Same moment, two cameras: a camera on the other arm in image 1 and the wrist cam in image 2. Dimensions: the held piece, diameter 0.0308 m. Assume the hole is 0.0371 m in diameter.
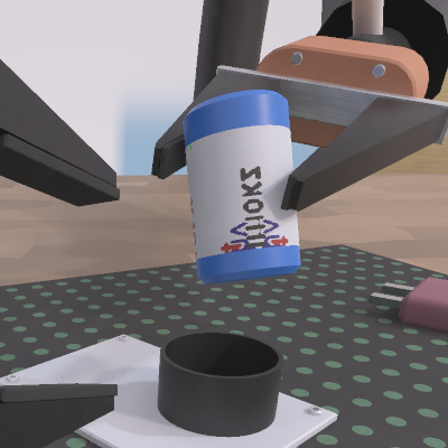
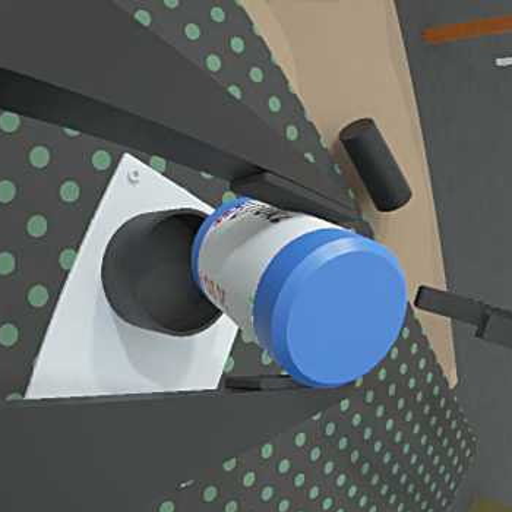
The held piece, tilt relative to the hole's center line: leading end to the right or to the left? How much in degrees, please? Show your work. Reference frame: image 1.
Leading end at (248, 278)
50 mm back along its center line: (234, 112)
If it were straight, that would be at (269, 102)
The difference has a component of 34.2 px to the left
At about 3.57 px/mm, that's 34.2 / 3.57 = 9.6 mm
Its back end leans asin(9.6 / 50) = 11° that way, so its leading end points to the right
Final answer: 11 degrees right

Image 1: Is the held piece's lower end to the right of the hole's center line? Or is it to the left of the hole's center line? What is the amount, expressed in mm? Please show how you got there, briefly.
Leading end at (248, 278), hole at (220, 352)
Gap along the axis ≈ 26.4 mm
Pushed straight in, it lands at (239, 356)
Its miss has a component of 19.1 px to the right
Scale that way ≈ 3.11 px/mm
Offset = 19.1 / 3.11 = 6.1 mm
Final answer: 6.1 mm right

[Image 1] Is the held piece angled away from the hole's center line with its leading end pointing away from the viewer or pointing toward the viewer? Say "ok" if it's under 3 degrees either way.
Toward

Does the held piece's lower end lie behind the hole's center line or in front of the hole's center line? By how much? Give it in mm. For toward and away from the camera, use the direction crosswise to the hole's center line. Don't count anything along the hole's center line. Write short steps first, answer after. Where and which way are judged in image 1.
Image 1: leading end at (248, 278), hole at (220, 352)
Image 2: leading end at (243, 252), hole at (186, 272)
Let g be the gap along the axis, d the offset away from image 1's camera, and s the offset to the right in image 1
s ≈ 6.2 mm
In image 1 it looks 23.6 mm out along the axis: 0.92 g + 0.38 d - 0.01 s = 23.6
In image 2 it looks 14.9 mm out along the axis: 0.55 g - 0.82 d - 0.18 s = 14.9
Solving: g = 26.5 mm, d = -1.8 mm
Final answer: 1.8 mm in front
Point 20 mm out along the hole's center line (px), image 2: (225, 275)
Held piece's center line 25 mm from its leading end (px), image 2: (285, 278)
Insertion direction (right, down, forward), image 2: [-0.74, -0.17, 0.65]
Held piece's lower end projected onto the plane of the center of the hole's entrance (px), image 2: (190, 251)

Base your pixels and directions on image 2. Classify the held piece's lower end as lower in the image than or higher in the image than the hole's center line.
Higher

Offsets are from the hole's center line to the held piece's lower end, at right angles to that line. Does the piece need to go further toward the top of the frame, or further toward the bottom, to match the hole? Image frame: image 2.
Further toward the bottom

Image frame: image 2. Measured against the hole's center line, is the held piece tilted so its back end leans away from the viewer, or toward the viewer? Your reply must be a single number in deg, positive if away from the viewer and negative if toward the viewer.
-15

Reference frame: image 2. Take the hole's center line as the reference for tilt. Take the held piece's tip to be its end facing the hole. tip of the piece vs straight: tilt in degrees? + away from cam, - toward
+15°
